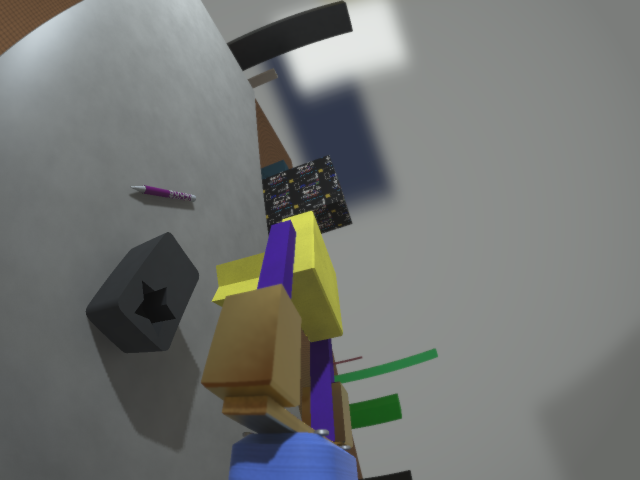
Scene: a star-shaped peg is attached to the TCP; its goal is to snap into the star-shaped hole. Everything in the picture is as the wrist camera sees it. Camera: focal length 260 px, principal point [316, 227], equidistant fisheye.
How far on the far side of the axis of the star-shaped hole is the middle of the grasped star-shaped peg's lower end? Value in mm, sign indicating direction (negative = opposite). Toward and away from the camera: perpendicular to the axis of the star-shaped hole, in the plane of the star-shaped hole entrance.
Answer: 6.3

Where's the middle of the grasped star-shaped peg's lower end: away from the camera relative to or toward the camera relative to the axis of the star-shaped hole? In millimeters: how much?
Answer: away, 6.3 mm

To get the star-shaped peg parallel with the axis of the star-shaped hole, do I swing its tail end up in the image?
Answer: yes

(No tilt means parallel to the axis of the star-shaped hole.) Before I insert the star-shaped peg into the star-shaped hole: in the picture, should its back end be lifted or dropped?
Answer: Lifted

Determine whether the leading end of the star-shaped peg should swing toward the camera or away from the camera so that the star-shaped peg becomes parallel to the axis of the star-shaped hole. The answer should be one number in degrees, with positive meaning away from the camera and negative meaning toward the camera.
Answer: 1.3
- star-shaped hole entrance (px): [155, 307]
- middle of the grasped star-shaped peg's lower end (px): [228, 295]
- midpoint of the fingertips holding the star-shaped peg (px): [303, 270]
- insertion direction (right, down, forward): [-0.94, 0.31, 0.15]
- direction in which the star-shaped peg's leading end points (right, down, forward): [-0.95, 0.27, 0.14]
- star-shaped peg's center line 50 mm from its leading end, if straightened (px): [294, 277]
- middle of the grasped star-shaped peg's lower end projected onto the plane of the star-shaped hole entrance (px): [162, 310]
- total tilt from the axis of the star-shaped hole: 2.3 degrees
